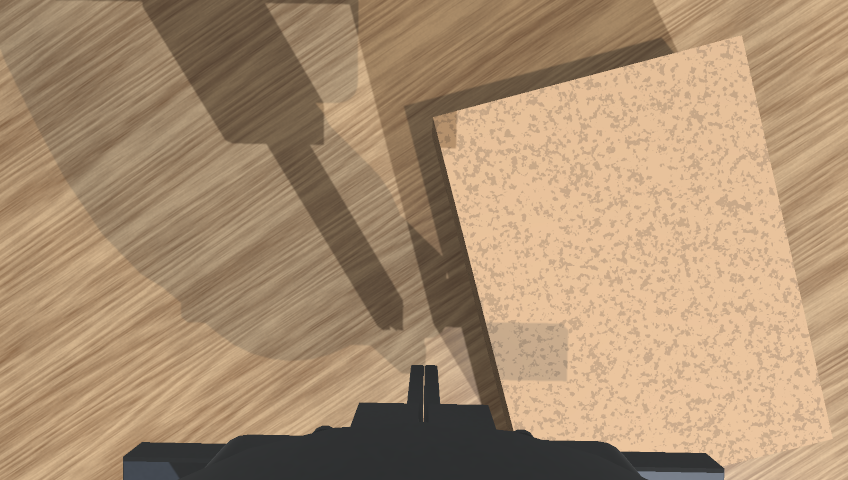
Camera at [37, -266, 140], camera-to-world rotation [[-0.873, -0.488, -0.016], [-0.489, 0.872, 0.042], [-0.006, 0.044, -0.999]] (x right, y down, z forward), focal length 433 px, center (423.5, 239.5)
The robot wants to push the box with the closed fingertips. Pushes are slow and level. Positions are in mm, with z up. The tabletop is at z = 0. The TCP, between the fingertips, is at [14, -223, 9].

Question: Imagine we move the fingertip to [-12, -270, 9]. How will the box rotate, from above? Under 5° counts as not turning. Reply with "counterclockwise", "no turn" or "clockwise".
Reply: no turn
